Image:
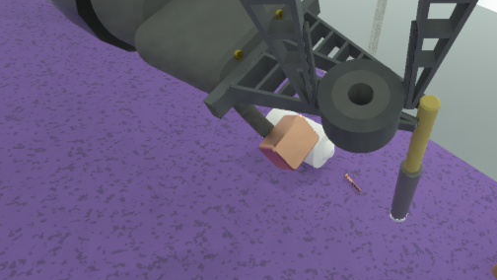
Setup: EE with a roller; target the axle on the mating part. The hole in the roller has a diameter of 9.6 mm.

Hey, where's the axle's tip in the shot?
(430, 101)
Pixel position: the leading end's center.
(360, 119)
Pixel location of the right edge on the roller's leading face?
(398, 125)
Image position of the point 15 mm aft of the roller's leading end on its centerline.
(360, 98)
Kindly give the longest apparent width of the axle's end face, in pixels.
17 px
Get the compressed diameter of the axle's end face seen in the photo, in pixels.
13 px
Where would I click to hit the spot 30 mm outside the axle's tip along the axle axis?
(446, 46)
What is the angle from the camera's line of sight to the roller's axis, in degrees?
30.9°
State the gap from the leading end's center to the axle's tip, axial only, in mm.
4.2 mm
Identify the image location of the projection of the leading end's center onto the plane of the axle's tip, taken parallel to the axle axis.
(360, 125)
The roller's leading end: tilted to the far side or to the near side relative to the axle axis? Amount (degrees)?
Far side, 5.0°
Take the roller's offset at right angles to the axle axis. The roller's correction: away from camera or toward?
Away from the camera.
